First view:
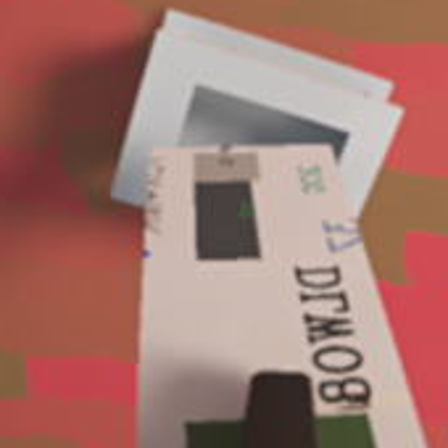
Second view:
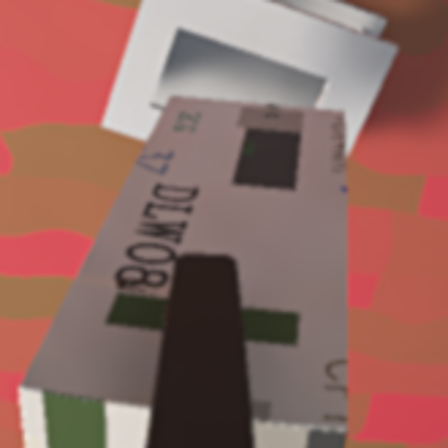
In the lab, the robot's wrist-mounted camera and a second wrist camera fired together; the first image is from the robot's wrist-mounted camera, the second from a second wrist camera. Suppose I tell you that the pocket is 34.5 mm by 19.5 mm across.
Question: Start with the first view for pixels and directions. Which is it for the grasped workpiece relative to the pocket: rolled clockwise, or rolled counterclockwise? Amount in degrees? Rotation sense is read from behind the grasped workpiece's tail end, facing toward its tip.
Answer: Counterclockwise, 17°
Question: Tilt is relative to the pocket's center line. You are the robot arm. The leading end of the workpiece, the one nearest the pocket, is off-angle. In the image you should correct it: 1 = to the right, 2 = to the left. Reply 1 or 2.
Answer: 1
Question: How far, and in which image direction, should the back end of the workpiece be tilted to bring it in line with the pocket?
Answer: 6° to the left
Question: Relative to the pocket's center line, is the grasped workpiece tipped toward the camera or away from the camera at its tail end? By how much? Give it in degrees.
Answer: Away, 5°
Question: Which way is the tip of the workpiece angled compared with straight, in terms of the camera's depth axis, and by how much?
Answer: Toward the camera, 5°
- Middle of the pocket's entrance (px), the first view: (259, 148)
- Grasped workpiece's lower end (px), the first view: (240, 188)
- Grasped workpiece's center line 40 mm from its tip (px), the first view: (257, 324)
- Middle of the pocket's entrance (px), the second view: (239, 93)
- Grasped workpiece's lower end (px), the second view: (254, 147)
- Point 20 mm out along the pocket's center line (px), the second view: (237, 136)
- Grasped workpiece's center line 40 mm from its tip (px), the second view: (230, 251)
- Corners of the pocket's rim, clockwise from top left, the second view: (177, 26), (330, 79), (296, 155), (149, 106)
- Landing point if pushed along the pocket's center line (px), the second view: (254, 98)
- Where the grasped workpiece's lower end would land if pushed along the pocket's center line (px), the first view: (244, 143)
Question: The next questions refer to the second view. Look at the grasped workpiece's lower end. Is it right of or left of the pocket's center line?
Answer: Right
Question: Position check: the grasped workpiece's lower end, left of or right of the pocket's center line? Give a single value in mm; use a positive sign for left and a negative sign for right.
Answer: -3.3
